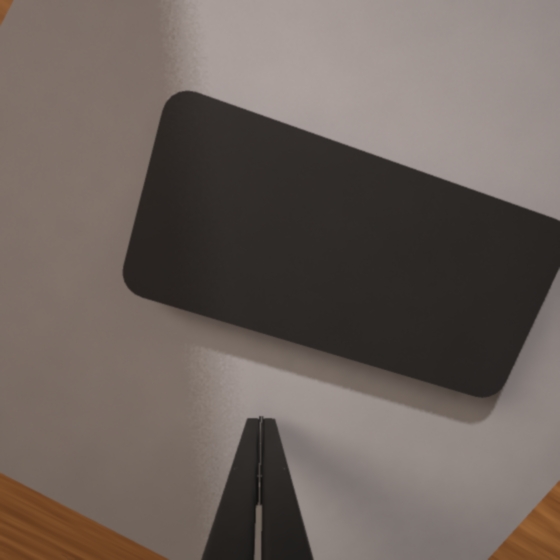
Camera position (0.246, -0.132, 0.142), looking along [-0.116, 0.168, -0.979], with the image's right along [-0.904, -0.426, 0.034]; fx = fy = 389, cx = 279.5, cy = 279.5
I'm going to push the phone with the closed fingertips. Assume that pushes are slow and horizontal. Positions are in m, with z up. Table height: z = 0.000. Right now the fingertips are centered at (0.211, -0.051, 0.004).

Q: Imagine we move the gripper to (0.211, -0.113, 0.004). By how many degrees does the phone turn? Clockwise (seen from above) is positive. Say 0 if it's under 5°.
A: 0

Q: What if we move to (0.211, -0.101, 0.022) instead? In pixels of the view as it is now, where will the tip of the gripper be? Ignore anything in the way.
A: (324, 333)
